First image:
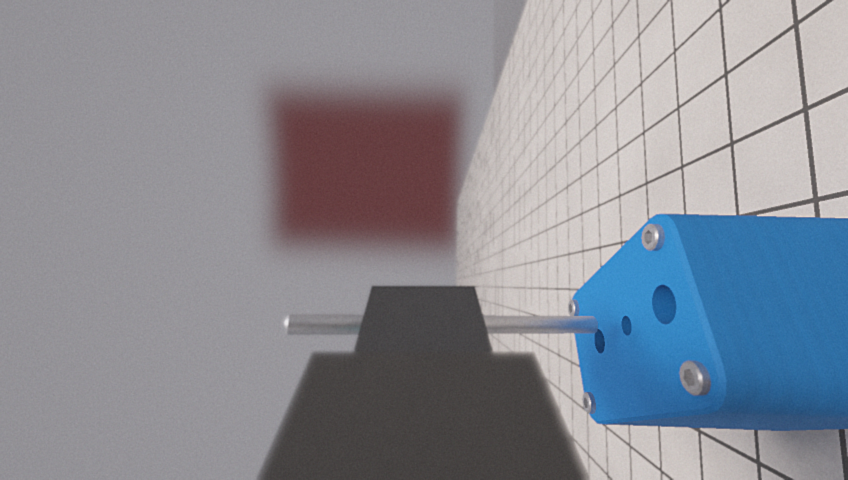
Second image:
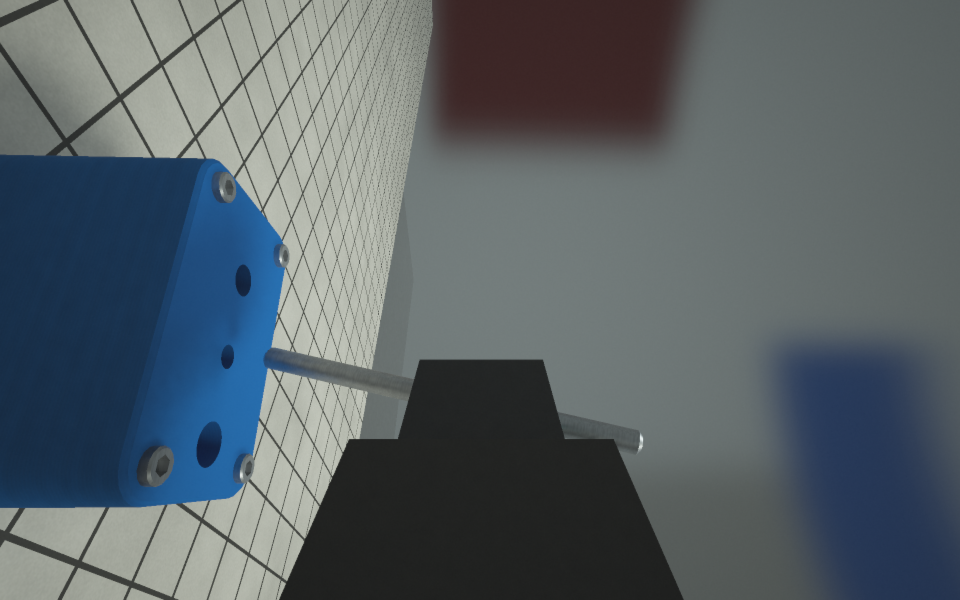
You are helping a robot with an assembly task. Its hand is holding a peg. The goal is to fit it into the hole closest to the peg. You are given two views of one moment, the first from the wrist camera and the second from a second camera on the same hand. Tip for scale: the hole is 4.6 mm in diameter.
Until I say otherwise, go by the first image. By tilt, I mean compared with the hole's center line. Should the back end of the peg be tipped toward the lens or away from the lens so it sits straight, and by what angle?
Away from the lens, 14°
